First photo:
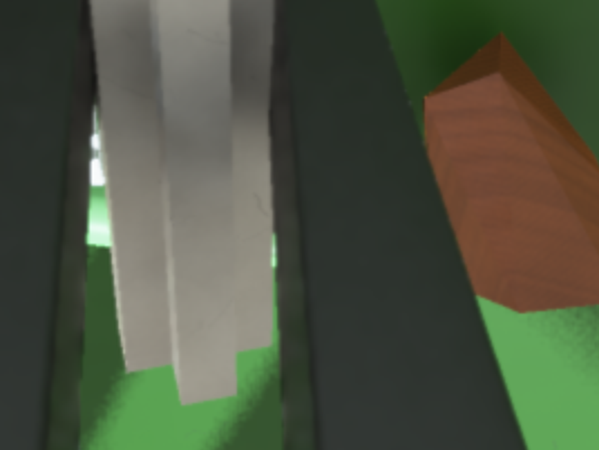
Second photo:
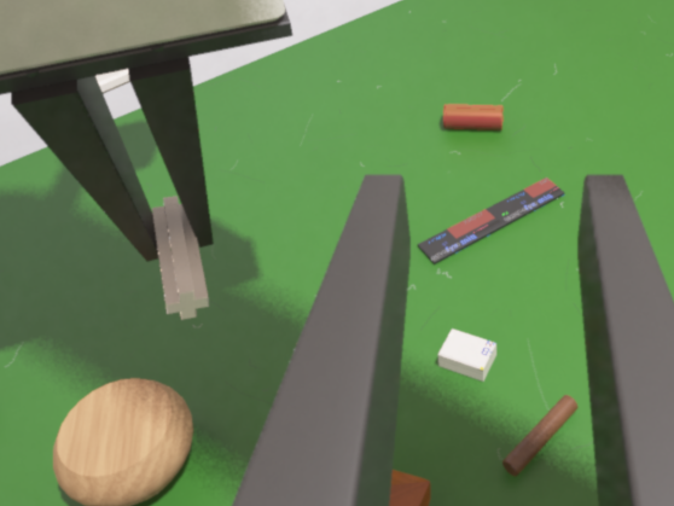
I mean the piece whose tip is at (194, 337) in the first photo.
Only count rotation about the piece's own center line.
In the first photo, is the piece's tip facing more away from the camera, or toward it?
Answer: away
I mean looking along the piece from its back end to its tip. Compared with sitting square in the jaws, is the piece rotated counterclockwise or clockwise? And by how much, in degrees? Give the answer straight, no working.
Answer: counterclockwise, 11°
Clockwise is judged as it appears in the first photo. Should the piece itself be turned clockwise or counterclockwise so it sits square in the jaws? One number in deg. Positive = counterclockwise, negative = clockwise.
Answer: -11
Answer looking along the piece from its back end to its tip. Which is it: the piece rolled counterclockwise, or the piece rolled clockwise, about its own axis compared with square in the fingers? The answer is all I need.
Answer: counterclockwise
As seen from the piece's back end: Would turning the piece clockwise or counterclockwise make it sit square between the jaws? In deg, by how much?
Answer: clockwise, 11°
